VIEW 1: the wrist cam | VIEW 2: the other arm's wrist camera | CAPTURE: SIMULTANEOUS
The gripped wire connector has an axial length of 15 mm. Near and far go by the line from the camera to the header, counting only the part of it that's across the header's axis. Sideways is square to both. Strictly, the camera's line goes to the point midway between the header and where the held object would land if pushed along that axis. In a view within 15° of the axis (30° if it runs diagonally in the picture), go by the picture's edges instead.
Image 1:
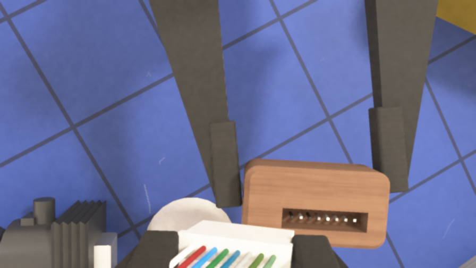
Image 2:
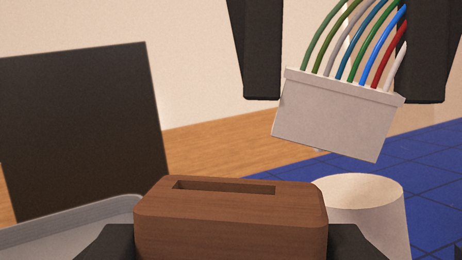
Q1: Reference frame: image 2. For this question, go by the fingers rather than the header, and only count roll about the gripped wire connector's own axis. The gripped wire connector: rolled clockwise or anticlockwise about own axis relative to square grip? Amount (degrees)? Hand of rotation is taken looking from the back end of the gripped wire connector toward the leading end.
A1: 2° clockwise
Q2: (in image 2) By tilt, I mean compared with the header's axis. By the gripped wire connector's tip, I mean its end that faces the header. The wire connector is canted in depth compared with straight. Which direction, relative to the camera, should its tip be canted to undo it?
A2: Toward the camera
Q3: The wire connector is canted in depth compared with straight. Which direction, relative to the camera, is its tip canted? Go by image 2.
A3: Away from the camera
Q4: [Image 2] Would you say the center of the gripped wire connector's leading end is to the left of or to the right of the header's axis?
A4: Right
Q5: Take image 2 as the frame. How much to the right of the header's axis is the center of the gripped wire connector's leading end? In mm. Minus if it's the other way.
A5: 21.6
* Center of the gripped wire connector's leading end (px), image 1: (247, 235)
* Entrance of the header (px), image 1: (324, 220)
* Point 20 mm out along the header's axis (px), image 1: (345, 247)
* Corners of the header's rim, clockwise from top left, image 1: (282, 207), (368, 212), (366, 232), (281, 228)
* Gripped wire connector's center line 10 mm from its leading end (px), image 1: (237, 245)
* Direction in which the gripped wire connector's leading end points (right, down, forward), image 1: [0.23, 0.03, 0.97]
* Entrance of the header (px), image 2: (224, 187)
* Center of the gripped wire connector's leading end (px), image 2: (321, 146)
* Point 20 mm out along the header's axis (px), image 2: (224, 101)
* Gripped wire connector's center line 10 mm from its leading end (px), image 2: (335, 104)
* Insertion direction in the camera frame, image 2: [-0.01, 0.97, 0.22]
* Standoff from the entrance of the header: 10.3 mm
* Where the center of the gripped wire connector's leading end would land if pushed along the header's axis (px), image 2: (318, 189)
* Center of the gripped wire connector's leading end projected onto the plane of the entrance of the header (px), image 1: (246, 222)
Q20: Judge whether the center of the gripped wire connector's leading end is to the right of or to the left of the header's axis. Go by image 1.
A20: Left
